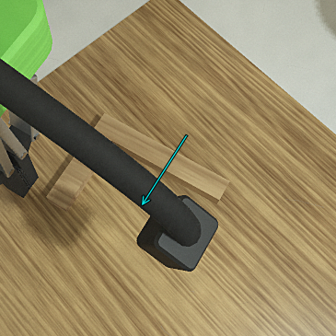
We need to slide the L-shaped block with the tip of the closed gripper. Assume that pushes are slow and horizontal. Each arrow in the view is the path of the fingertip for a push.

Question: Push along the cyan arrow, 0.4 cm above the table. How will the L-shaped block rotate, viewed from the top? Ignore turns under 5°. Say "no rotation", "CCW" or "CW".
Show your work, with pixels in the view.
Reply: The push goes from (186, 135) to (142, 204).
In the view, it goes mostly down.
The center of mass is at (130, 162).
The push's line passes right of the center of mass.
Pushing down, right of the center of mass, turns it clockwise.
Answer: CW
